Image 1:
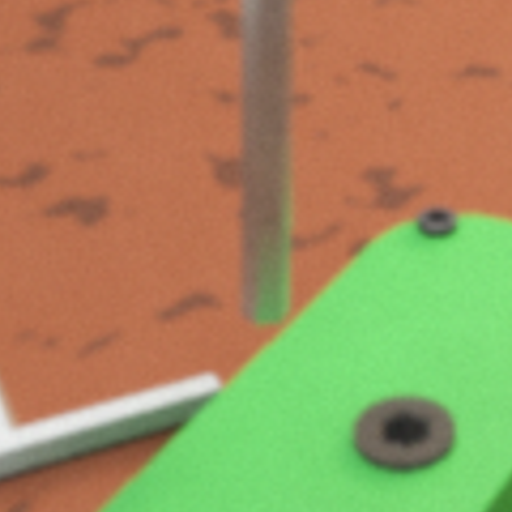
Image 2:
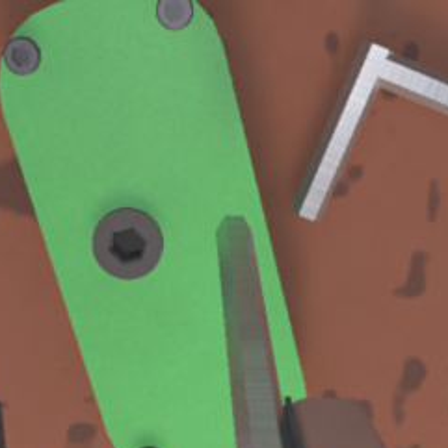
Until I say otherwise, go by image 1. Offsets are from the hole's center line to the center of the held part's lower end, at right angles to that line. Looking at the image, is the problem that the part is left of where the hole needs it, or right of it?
It's left of it.
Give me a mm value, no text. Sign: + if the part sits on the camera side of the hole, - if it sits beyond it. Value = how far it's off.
-9.6
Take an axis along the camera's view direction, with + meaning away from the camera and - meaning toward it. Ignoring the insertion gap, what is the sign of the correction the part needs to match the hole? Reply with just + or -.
-
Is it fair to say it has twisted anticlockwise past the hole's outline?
No
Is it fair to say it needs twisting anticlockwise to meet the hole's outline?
Yes
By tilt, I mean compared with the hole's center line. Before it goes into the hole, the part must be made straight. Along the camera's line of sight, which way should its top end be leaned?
Toward the camera
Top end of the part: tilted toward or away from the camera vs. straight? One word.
away
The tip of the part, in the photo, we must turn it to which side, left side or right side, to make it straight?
right
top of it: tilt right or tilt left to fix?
left
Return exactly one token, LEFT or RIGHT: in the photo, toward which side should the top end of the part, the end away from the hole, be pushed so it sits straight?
LEFT
